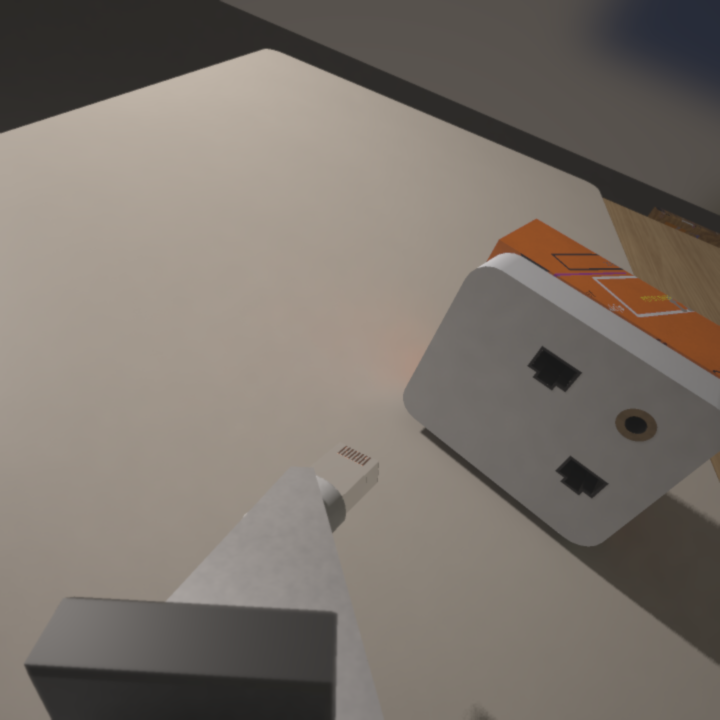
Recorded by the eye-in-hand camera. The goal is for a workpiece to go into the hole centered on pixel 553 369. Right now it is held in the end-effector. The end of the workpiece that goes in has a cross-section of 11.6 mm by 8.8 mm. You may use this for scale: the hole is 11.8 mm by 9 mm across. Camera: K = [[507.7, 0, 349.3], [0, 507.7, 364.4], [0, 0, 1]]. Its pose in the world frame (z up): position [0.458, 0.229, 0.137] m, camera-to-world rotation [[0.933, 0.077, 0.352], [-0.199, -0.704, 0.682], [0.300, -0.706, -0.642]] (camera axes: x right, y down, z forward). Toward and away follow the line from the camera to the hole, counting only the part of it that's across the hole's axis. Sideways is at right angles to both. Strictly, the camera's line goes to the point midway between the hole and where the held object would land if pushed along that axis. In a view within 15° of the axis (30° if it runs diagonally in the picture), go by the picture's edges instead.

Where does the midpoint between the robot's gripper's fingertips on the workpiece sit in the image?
(304, 509)
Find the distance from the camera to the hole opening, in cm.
16.6 cm
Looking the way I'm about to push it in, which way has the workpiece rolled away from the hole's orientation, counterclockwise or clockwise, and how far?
Counterclockwise, 20°.
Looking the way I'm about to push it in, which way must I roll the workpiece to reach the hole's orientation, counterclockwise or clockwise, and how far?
Clockwise, 20°.
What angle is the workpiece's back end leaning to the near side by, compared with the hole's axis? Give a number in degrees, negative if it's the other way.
0
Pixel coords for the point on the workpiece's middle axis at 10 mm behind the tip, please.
(334, 484)
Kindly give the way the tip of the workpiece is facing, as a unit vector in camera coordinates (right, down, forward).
[0.59, -0.39, 0.71]
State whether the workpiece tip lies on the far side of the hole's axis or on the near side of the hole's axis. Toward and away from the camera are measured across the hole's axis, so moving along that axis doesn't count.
far side
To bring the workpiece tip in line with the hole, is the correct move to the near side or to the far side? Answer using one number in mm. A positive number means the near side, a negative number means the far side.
17.3
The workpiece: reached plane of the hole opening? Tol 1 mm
no
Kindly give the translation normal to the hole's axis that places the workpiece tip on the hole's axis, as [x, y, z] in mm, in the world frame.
[14.3, -17.3, 14.7]
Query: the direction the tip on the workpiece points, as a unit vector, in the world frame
[0.77, 0.64, 0.00]
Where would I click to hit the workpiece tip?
(359, 461)
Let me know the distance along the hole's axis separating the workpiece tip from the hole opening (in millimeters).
64.7
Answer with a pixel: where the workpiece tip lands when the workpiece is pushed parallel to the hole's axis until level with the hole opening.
(471, 360)
